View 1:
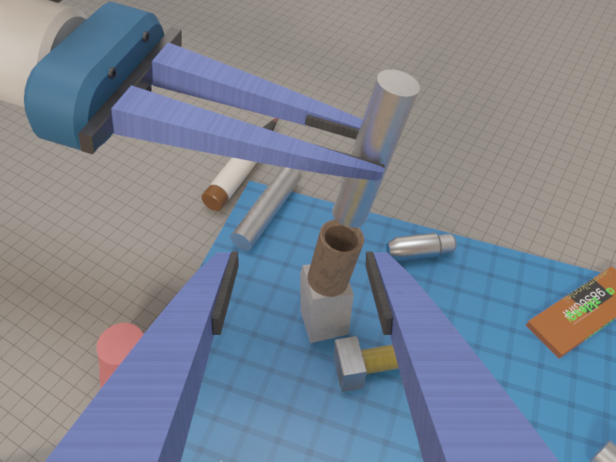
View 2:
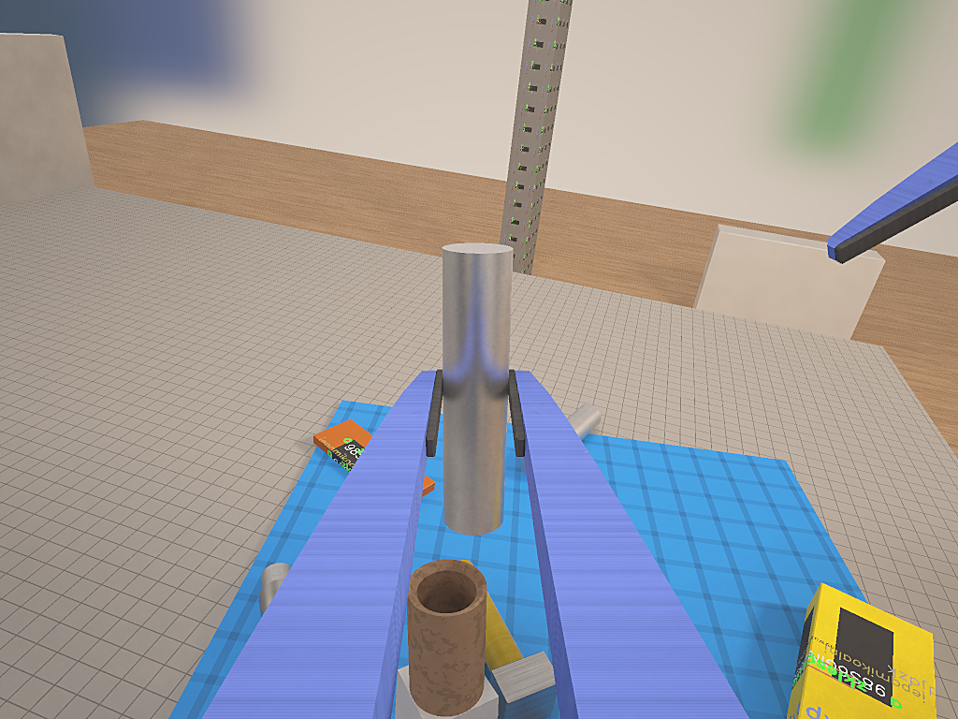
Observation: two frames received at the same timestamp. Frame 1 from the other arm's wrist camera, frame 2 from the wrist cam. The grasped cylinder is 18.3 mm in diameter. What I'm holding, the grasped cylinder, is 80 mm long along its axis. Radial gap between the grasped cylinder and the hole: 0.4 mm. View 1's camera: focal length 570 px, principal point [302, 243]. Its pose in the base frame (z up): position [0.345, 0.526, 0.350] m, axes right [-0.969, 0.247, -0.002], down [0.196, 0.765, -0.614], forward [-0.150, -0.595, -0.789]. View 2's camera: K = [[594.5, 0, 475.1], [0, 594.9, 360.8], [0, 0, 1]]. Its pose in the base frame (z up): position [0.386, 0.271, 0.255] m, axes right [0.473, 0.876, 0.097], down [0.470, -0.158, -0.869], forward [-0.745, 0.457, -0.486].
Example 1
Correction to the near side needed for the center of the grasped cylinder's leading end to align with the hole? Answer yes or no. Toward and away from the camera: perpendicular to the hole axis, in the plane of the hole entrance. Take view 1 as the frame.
no
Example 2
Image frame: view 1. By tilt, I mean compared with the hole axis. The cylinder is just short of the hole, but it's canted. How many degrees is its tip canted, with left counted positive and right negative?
+1.6°
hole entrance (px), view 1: [342, 236]
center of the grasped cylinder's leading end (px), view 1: [349, 214]
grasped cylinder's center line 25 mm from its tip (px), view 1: [362, 179]
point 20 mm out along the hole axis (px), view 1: [350, 211]
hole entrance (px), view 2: [446, 586]
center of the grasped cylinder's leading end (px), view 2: [473, 517]
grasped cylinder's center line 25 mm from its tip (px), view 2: [474, 442]
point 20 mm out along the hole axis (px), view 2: [446, 533]
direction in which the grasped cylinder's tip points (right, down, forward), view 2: [-0.01, 0.94, 0.33]
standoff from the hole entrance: 2.62 cm
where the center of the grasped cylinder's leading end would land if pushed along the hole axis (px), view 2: [472, 586]
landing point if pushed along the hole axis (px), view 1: [338, 246]
